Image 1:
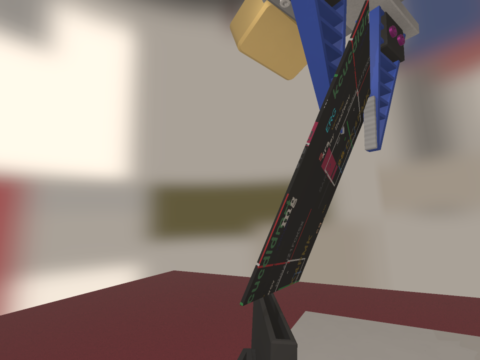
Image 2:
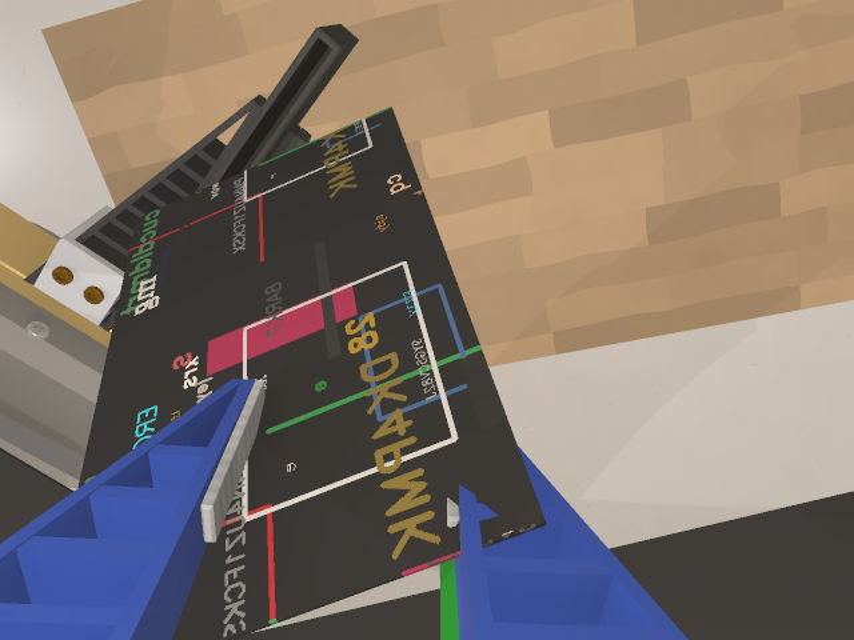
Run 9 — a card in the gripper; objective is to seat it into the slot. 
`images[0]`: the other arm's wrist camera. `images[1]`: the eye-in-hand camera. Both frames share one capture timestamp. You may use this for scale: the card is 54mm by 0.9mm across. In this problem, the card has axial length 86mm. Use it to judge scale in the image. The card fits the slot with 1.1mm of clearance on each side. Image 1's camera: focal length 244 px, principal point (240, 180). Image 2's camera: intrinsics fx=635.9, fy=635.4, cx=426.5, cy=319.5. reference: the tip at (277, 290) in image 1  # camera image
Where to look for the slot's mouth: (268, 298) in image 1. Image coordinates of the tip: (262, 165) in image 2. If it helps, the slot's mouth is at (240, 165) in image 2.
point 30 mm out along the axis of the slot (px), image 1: (271, 207)
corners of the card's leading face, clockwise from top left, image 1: (241, 303), (296, 281), (297, 282), (244, 305)
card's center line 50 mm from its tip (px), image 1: (331, 156)
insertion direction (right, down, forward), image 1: [-0.06, 0.98, -0.17]
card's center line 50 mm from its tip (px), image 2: (269, 351)
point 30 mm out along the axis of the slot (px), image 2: (191, 208)
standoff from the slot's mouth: 2.0 mm
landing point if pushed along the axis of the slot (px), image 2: (264, 162)
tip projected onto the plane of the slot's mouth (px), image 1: (276, 296)
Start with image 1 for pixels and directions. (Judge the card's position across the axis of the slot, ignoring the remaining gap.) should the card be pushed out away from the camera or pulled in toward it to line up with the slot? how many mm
pulled in toward the camera, 3.8 mm
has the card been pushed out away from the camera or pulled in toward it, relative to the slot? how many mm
pushed out away from the camera, 3.8 mm
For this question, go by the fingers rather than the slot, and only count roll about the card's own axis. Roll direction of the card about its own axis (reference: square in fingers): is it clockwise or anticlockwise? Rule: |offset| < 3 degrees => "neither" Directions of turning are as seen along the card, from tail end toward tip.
anticlockwise
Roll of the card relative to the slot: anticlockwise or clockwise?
clockwise
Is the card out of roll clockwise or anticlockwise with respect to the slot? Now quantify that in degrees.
clockwise, 29 degrees
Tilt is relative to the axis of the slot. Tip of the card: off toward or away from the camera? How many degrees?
Away, 4°
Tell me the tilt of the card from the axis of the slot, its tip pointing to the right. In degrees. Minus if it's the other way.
-20
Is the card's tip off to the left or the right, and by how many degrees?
The left, 20°
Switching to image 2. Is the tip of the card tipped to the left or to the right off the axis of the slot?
left
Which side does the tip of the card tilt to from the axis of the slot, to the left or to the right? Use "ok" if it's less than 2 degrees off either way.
left
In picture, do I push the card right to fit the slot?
No
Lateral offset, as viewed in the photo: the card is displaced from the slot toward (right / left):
Right
